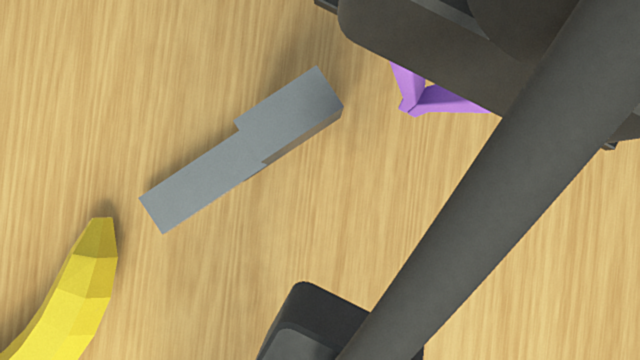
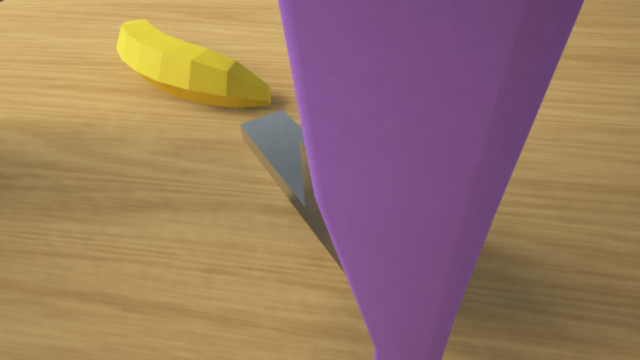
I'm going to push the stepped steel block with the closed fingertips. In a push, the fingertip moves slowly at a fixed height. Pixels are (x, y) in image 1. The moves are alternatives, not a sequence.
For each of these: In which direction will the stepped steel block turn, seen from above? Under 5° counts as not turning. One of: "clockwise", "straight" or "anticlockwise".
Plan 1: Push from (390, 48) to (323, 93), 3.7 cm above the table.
straight
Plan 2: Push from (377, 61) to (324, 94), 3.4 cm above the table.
straight
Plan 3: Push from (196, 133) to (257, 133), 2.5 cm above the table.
straight
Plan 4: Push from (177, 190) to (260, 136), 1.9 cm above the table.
straight
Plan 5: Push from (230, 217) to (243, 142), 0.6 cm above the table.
clockwise
